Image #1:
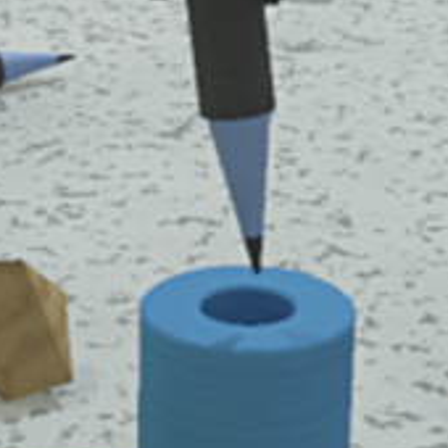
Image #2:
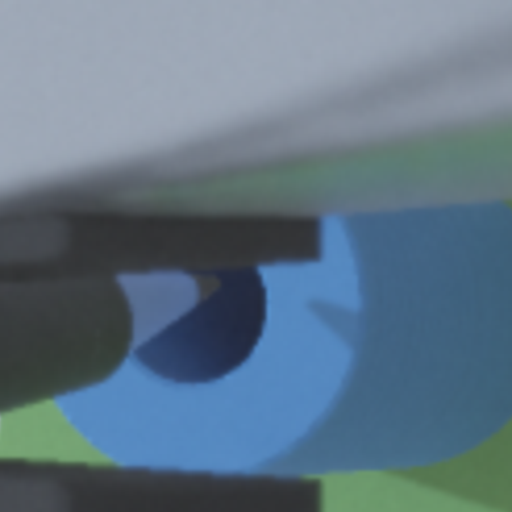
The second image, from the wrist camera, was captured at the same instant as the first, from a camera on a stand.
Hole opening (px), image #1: [247, 305]
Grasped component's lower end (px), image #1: [257, 273]
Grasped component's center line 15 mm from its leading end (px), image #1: [241, 143]
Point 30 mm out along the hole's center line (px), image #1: [254, 54]
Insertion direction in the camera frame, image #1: [-0.02, 0.95, 0.32]
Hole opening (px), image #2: [189, 306]
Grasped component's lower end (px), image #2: [214, 283]
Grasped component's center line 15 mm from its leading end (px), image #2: [101, 313]
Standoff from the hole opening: 5.7 mm
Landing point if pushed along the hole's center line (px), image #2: [247, 285]
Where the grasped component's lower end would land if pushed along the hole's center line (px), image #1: [256, 321]

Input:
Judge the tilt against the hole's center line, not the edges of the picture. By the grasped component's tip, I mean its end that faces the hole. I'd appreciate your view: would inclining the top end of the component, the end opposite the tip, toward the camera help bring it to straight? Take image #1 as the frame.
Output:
Yes

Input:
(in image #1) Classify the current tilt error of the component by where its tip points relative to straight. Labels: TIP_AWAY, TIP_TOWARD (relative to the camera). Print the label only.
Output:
TIP_TOWARD

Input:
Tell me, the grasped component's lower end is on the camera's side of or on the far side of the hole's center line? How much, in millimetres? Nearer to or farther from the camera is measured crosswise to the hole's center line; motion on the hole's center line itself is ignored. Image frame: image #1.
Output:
4.4 mm to the camera's side

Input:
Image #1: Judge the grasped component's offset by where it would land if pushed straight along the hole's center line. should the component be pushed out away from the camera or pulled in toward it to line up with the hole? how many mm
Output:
pushed out away from the camera, 4.4 mm

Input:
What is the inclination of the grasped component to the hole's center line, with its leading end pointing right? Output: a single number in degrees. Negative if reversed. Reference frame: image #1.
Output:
8

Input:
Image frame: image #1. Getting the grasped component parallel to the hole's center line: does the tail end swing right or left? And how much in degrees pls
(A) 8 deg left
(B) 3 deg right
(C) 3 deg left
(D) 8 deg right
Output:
D

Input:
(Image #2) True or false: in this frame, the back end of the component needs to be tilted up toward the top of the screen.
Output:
True

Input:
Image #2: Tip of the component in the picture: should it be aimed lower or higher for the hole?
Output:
lower
